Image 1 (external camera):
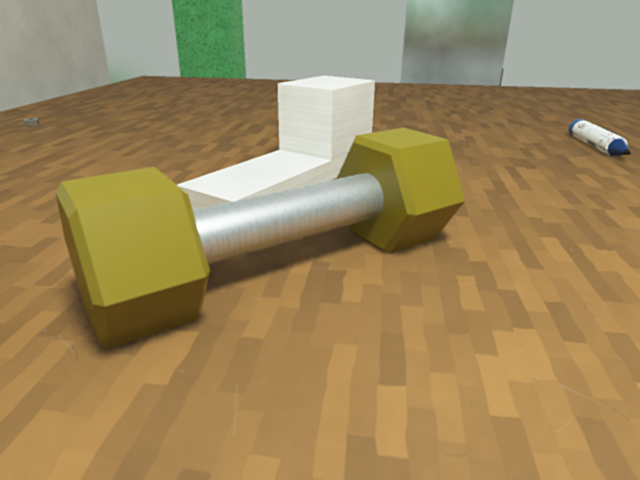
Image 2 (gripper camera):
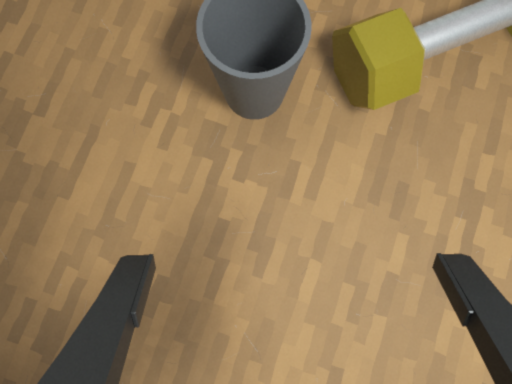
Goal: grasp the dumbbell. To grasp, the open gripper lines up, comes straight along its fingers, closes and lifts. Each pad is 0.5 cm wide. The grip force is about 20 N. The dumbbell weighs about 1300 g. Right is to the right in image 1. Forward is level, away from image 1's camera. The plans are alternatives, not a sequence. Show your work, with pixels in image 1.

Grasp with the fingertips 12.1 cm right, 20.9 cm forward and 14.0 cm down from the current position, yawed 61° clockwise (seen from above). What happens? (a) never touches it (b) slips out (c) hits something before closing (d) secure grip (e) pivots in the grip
Open fingertips: (280, 159) and (380, 196)
Their height above the table: 4.4 cm
Way in: clear.
Between the pads: nothing. They close 0.2 cm short of it.
Answer: a

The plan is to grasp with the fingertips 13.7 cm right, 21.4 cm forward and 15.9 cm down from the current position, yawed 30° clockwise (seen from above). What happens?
Open fingertips: (290, 199) and (429, 218)
Their height above the table: 2.5 cm
Way in: clear.
The fingers overlap it by 2.4 cm from their tips.
They meet a corner or a slope.
That's too steep for friction to hold.
Answer: It slips out of the fingers as they lift.
